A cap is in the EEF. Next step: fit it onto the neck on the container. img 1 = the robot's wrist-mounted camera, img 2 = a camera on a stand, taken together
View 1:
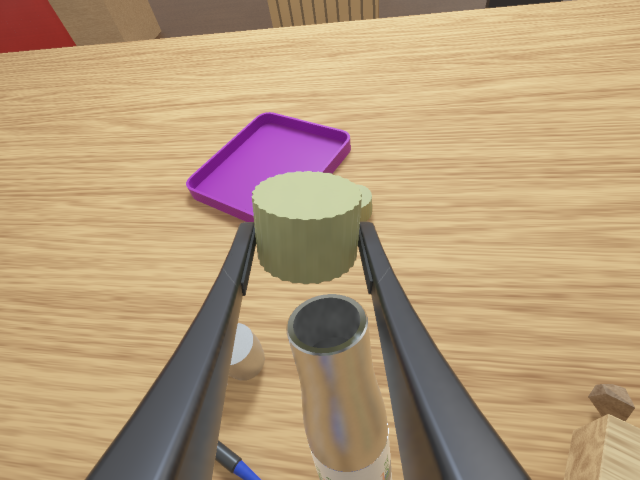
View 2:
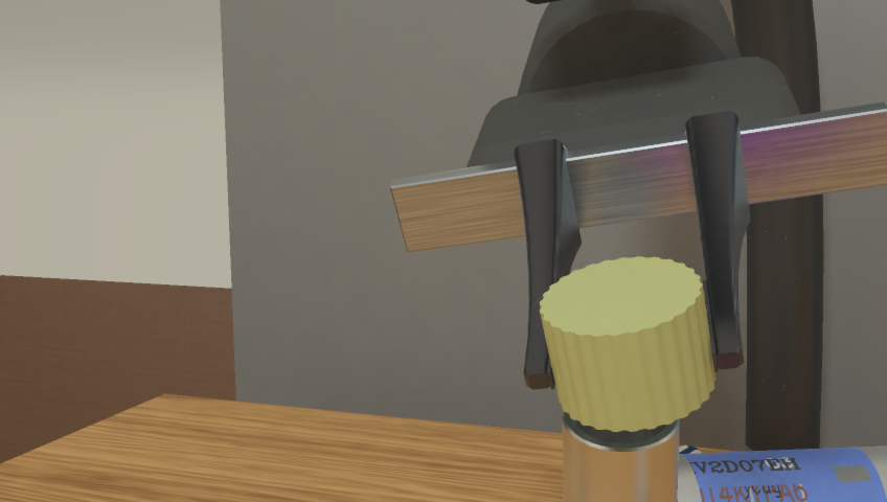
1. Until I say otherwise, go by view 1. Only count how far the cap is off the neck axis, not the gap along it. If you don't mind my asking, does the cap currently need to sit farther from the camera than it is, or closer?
closer
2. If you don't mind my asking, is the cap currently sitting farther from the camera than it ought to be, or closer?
farther
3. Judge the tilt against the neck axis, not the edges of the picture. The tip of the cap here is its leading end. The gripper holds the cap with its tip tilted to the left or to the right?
The tip is tilted to the left.
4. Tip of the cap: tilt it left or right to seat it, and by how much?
Right by 9°
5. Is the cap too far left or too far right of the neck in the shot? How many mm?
Left, 1.5 mm
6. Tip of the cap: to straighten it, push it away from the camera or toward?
Toward
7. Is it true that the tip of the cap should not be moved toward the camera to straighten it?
No
